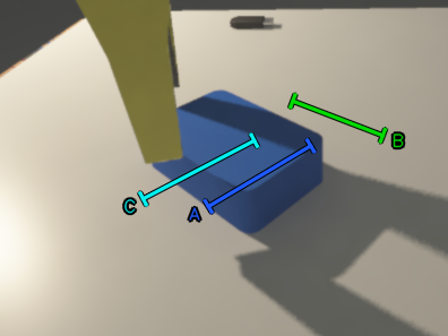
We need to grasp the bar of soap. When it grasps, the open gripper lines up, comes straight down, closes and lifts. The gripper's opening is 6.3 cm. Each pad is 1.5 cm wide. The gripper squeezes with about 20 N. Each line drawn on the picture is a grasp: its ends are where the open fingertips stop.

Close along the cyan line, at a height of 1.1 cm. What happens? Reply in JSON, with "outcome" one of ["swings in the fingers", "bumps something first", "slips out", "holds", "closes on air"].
{"outcome": "bumps something first"}
